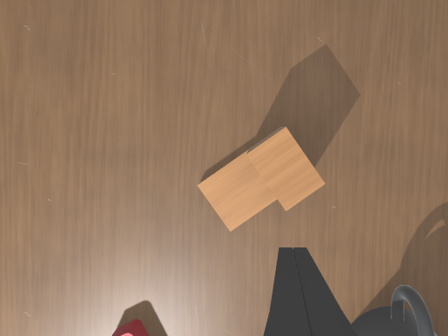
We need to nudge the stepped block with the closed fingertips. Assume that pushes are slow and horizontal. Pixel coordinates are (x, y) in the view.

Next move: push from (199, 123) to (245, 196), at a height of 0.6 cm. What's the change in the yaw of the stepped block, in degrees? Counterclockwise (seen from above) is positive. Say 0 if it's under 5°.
40
